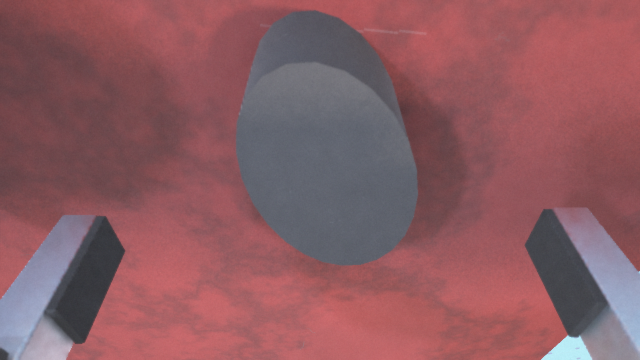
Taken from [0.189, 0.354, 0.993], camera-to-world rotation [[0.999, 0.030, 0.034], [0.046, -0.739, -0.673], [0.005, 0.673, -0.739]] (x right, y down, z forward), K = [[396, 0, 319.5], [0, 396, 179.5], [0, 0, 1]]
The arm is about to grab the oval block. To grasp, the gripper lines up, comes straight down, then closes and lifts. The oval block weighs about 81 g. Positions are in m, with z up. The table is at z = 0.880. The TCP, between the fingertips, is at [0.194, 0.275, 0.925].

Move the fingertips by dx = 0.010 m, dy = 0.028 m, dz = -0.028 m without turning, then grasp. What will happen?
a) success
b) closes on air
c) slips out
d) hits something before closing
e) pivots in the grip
a

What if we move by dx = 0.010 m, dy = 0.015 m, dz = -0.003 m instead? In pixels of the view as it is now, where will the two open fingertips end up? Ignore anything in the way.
[144, 184] and [594, 177]

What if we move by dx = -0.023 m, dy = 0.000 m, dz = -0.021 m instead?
[66, 177] and [429, 171]

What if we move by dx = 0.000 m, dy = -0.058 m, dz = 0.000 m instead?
[164, 337] and [466, 333]

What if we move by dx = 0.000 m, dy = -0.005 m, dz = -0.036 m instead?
[161, 160] and [482, 154]

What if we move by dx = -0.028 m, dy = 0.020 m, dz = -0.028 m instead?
[28, 105] and [420, 98]

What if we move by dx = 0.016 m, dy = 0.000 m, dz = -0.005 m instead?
[183, 220] and [582, 214]
